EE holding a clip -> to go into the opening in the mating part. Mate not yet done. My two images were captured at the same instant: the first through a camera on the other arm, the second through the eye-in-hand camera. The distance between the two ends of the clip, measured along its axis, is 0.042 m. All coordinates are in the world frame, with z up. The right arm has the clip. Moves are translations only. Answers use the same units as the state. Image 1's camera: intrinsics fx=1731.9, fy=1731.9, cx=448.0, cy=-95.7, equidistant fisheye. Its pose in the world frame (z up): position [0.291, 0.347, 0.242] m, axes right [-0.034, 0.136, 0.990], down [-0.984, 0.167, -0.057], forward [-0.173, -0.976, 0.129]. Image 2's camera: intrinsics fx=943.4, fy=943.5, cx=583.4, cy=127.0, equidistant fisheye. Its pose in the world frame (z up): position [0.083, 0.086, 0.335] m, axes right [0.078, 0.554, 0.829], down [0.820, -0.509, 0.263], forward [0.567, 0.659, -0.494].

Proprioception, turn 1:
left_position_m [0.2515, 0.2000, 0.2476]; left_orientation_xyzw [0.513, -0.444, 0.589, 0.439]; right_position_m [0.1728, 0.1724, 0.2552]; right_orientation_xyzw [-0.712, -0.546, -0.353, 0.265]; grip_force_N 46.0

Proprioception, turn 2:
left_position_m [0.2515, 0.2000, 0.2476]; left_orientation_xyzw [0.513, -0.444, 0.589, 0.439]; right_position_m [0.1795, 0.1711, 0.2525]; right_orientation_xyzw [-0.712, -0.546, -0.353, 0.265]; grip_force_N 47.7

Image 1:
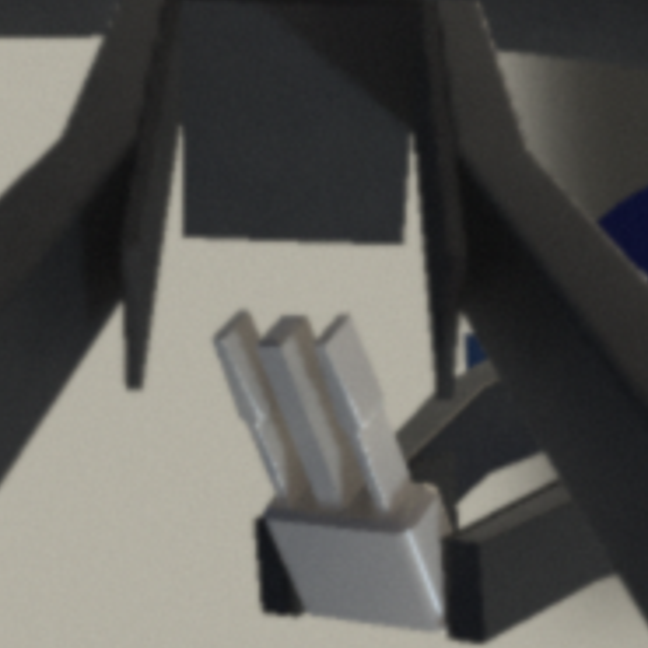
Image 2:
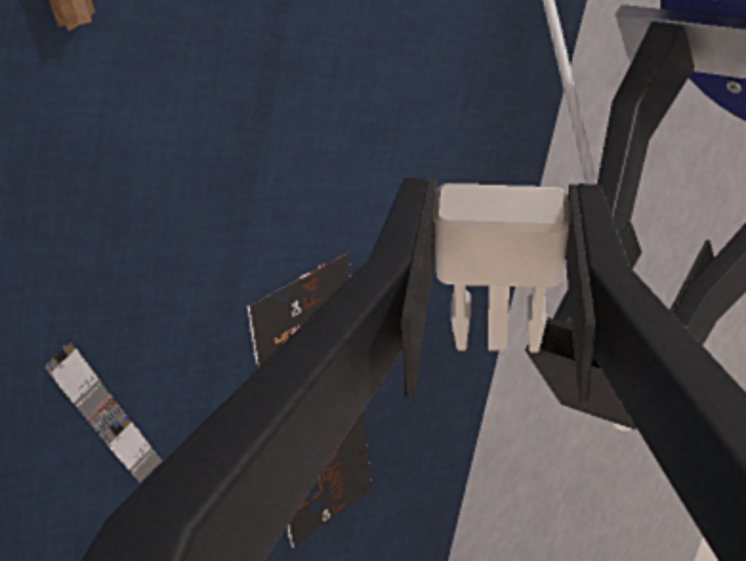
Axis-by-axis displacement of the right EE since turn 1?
[0.0067, -0.0013, -0.0027]

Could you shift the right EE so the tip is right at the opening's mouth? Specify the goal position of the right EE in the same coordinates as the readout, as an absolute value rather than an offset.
[0.1999, 0.1911, 0.2542]

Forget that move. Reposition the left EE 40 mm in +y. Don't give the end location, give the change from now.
[0.0000, 0.0400, 0.0000]
